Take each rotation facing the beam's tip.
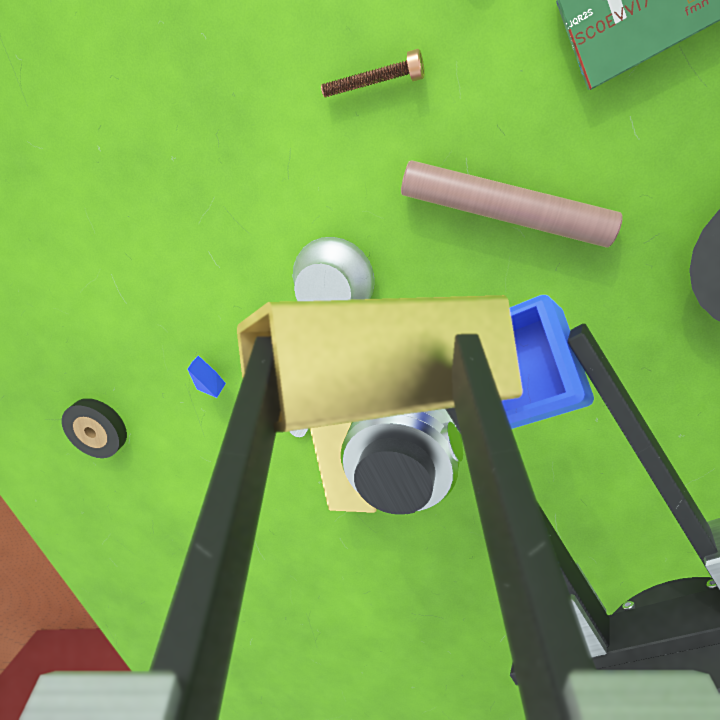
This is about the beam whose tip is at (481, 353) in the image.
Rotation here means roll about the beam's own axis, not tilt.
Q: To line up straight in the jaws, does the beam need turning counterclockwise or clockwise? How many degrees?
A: 15° counterclockwise
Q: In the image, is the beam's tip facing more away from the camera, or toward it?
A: Away
